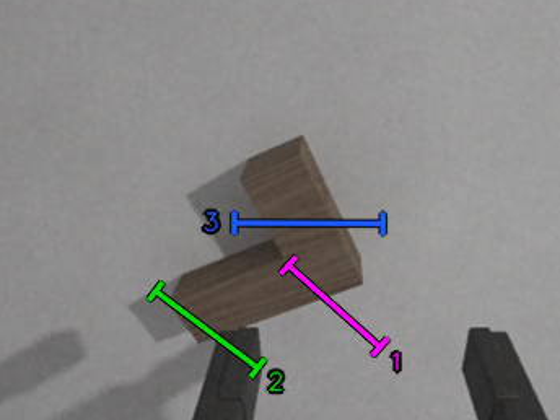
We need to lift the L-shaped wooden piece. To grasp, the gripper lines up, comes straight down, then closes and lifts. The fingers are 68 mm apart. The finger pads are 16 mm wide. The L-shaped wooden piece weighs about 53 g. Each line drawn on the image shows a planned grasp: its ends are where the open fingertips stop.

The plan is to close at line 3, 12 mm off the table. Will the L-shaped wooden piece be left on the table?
No
